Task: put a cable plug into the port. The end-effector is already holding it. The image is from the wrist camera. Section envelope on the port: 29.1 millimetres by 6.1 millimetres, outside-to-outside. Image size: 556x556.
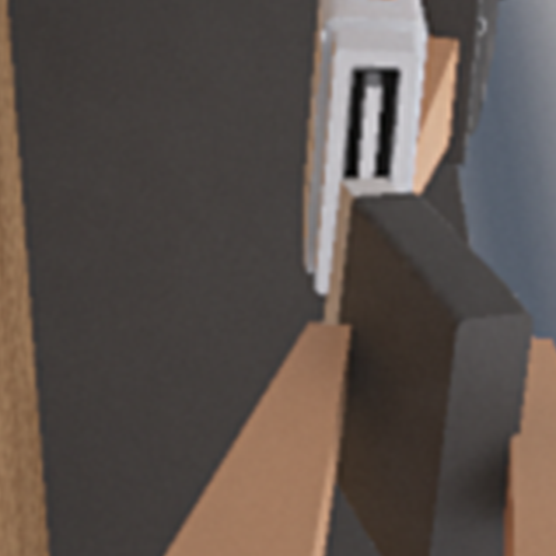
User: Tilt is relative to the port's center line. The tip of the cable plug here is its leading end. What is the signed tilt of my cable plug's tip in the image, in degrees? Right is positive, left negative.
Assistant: -18.5°

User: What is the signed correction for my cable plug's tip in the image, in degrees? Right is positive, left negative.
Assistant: 18.5°

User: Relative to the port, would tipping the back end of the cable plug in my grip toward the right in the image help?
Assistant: No

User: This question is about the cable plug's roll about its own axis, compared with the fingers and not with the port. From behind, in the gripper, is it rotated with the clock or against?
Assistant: with

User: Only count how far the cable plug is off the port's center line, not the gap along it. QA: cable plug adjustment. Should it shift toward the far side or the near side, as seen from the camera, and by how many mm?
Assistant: Near side, 2.2 mm

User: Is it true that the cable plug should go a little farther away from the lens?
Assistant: No

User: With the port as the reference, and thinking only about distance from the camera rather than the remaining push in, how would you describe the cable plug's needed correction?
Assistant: Closer to the camera

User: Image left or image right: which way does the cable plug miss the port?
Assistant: Image left

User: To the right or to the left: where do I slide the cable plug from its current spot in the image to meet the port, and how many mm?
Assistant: To the right, 3.2 mm

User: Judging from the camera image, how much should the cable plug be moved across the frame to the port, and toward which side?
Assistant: 3.2 mm toward the right

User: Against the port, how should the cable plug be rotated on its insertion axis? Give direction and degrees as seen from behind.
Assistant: Anticlockwise 2.6°

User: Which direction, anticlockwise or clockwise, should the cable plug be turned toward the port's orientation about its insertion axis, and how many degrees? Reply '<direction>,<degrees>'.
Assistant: anticlockwise,2.6
